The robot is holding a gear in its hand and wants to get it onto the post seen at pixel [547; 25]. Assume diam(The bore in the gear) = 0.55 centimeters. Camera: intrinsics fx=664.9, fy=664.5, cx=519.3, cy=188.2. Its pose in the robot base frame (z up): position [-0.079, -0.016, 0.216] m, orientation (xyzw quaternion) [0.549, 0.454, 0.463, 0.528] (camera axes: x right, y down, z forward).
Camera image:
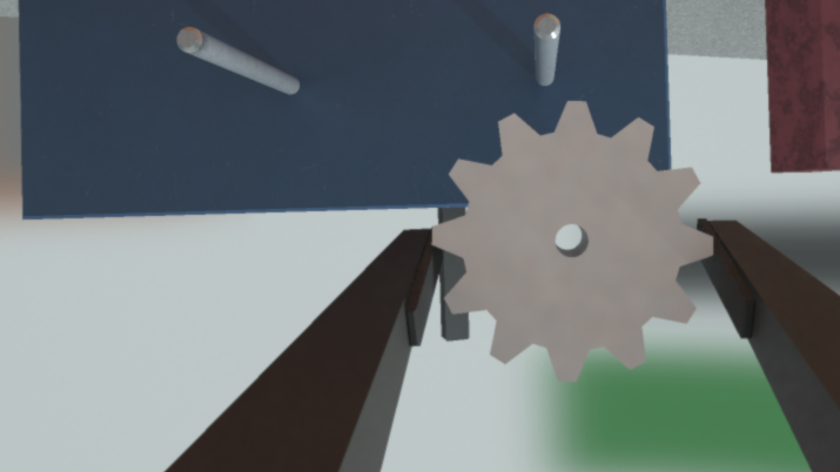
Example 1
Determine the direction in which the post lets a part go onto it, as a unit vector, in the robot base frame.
[0.99, -0.13, 0.00]

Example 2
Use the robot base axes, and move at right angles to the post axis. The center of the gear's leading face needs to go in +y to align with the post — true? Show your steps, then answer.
Move right ≈ -3.8 mm, along [0.13, 0.99, 0.03]
Move down in the image ≈ -40.3 mm, along [0.00, -0.03, 1.00]
y: -3.8 × 0.99 + -40.3 × -0.03 = -2.6 mm
=> No

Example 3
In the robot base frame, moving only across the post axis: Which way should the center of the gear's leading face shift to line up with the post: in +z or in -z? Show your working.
Move right ≈ -3.8 mm, along [0.13, 0.99, 0.03]
Move down in the image ≈ -40.3 mm, along [0.00, -0.03, 1.00]
z: -3.8 × 0.03 + -40.3 × 1.0 = -40.4 mm
=> -z

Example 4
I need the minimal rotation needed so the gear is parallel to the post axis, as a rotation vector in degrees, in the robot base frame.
[0, 0, 0]

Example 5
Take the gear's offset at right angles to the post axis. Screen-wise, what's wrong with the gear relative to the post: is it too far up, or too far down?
It's too far down on the screen.

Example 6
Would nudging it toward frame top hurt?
No

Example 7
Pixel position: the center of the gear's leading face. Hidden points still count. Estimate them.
x=567, y=235

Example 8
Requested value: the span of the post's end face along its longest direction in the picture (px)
18

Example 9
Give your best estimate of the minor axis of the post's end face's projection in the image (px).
18

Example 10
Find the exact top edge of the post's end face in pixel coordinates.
x=547, y=16

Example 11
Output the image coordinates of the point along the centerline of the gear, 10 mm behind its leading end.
x=569, y=238

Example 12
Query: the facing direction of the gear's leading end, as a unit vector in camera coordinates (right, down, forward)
[0.03, 0.02, 1.00]

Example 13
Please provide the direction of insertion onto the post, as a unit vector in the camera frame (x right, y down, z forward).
[0.03, 0.01, 1.00]

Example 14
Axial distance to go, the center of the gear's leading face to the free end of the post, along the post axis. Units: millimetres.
Can't tell exactly when looking along the axis: about 0 to 3 mm. A look from the side would settle it.

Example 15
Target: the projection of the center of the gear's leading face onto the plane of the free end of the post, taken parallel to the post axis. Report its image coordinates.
x=567, y=235

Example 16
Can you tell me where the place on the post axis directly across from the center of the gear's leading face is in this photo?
x=547, y=25

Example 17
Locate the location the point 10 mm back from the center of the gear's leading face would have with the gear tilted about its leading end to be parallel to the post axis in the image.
x=569, y=238
